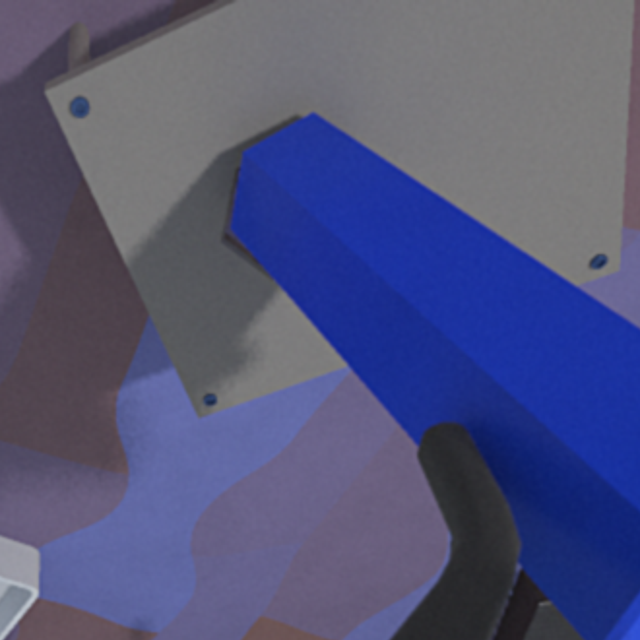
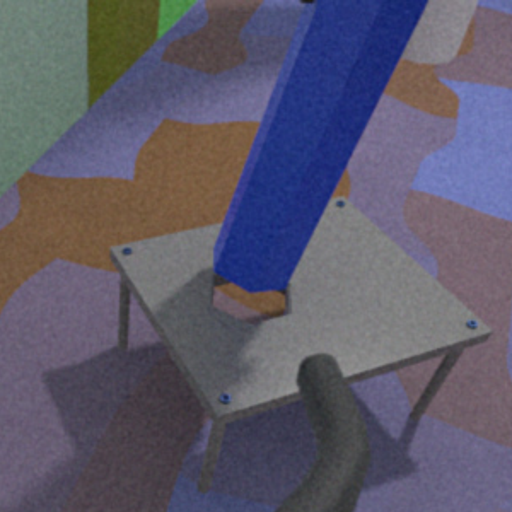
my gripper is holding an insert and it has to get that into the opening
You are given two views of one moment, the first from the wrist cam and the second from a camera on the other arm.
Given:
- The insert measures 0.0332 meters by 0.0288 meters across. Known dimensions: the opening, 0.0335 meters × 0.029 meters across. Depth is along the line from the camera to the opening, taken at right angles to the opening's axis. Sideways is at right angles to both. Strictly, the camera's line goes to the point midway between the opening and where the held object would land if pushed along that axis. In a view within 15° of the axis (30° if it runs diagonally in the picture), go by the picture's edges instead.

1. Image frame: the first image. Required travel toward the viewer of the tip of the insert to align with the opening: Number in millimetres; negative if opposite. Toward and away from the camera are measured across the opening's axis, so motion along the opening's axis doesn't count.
-7

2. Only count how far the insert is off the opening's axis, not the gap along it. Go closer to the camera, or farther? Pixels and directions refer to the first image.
Farther.

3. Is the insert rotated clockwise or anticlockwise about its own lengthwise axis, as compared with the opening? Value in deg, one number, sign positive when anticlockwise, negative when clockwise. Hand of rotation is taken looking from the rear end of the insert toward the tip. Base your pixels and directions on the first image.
2

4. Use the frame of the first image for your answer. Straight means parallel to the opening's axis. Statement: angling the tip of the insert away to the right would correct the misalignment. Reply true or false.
true

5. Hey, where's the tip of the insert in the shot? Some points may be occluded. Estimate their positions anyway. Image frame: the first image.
(294, 190)

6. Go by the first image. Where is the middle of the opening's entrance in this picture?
(291, 213)

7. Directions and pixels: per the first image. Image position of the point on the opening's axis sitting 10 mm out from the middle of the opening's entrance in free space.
(300, 232)

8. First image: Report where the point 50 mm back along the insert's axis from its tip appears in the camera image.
(406, 289)

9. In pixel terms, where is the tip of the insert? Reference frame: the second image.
(247, 270)

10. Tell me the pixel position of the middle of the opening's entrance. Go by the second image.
(251, 294)

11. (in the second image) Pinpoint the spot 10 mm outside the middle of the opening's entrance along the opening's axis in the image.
(256, 273)

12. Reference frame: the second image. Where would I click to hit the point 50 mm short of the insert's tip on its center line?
(301, 147)

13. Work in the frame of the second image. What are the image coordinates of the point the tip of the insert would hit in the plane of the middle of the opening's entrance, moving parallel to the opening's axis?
(245, 281)

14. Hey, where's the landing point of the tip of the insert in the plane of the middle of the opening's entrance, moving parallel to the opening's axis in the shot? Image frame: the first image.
(290, 180)
